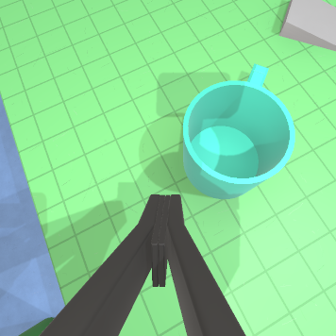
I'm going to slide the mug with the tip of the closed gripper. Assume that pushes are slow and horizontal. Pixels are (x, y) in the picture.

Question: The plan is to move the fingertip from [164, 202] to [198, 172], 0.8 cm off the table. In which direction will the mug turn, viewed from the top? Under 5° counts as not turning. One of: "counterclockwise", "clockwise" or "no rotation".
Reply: no rotation
